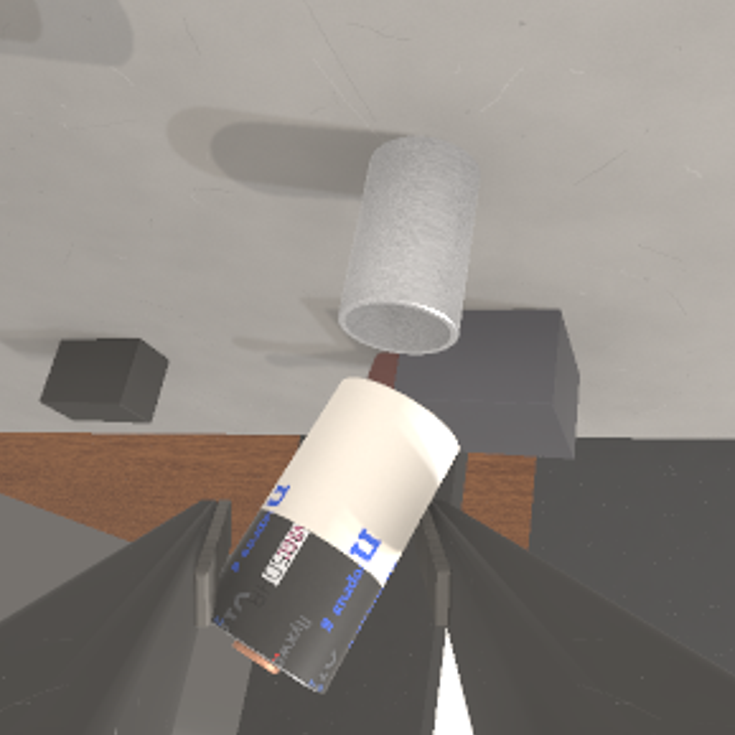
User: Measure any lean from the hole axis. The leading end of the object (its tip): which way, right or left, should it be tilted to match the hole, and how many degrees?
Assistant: Left, 20°

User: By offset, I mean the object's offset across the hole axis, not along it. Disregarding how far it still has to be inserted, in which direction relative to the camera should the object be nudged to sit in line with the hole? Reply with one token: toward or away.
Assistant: away

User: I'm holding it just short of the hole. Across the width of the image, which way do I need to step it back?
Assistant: To the left.

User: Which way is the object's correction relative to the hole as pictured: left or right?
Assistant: Left

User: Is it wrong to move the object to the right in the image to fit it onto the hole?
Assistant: Yes
